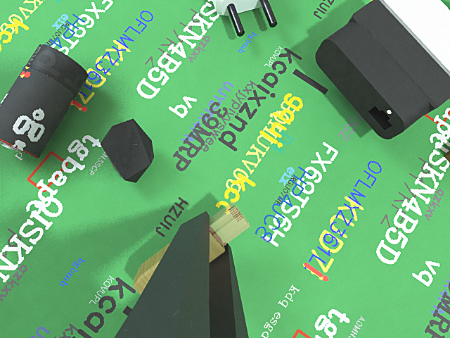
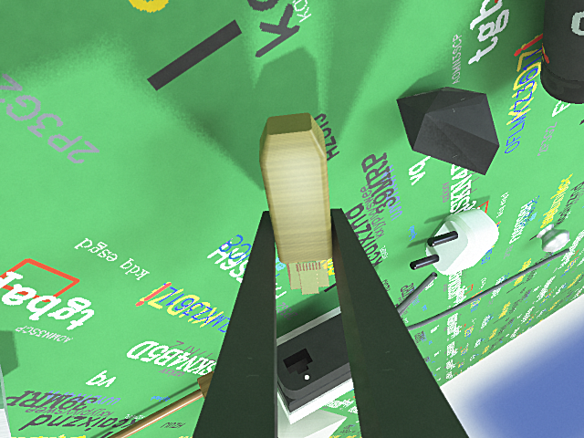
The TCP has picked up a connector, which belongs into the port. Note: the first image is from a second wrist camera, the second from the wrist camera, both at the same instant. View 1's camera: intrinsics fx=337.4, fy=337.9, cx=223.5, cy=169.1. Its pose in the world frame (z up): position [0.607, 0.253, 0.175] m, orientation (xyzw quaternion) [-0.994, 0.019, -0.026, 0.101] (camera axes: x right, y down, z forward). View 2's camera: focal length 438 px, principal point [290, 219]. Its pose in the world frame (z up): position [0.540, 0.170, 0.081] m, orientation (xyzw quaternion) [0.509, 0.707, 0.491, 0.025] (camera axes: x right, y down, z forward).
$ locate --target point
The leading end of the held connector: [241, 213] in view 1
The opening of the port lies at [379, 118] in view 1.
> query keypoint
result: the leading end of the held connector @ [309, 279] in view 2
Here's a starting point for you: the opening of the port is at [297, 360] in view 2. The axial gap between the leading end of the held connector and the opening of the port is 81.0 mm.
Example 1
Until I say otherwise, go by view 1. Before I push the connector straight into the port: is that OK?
Not yet. Swing the connector's rear end 11° towards the camera, pivoting on its tip. Roll it 25° counterclockwise, as seen from its rear end. Shift the connector 4.4 mm down in the image and 2.4 mm away from the camera. Then push it straight in.
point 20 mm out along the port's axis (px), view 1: [349, 142]
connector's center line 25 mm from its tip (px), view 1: [196, 247]
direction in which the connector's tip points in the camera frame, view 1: [0.80, -0.60, -0.04]
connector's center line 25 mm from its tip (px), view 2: [302, 222]
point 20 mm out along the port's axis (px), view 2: [297, 346]
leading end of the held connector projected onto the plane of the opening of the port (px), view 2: [308, 360]
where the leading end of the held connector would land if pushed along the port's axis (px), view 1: [376, 109]
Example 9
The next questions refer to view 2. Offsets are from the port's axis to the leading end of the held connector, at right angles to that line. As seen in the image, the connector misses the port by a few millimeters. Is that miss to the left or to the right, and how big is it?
To the right, 5.0 mm
